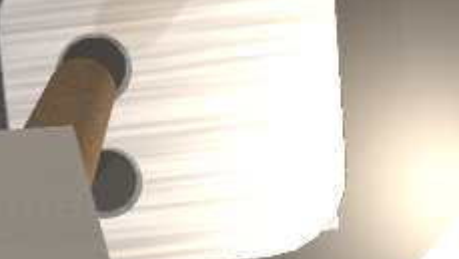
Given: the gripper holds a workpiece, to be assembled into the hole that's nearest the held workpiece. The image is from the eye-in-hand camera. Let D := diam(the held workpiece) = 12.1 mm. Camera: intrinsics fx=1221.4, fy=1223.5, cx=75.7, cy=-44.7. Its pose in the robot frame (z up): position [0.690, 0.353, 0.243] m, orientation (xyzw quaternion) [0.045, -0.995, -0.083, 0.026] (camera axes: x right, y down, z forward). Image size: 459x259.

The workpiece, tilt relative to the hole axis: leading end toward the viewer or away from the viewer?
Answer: away

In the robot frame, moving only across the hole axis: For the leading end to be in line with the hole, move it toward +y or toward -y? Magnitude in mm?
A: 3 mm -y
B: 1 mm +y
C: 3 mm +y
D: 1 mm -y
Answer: D

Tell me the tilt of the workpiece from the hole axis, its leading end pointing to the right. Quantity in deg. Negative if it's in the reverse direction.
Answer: 7

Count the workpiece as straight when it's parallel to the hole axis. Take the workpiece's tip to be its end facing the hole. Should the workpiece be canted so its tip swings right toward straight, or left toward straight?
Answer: Left

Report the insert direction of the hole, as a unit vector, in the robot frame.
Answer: [0.00, 0.00, -1.00]

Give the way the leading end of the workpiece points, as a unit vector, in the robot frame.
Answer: [-0.14, 0.05, -0.99]

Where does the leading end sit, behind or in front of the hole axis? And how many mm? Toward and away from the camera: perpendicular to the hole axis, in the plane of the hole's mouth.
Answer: 0 mm

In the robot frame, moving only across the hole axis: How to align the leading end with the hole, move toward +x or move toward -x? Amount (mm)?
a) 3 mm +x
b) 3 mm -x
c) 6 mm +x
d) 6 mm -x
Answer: b

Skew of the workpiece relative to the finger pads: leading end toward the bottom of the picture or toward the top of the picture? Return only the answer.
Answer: down

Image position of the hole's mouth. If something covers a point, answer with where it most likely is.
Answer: x=94, y=69

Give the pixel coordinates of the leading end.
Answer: x=82, y=89

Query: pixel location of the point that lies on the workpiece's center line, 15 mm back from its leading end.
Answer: x=74, y=108

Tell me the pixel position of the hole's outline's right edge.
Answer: x=126, y=63

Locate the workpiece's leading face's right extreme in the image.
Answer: x=108, y=84

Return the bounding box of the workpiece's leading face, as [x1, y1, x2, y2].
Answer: [56, 63, 109, 115]

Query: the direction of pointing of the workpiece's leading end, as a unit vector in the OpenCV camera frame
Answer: [0.09, -0.11, 0.99]

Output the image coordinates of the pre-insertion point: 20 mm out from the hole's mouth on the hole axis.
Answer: x=100, y=100

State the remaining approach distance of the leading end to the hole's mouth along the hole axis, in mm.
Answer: 11 mm

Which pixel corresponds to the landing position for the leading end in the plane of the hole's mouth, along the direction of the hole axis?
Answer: x=79, y=73

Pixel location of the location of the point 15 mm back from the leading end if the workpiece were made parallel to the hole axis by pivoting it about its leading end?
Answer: x=86, y=114
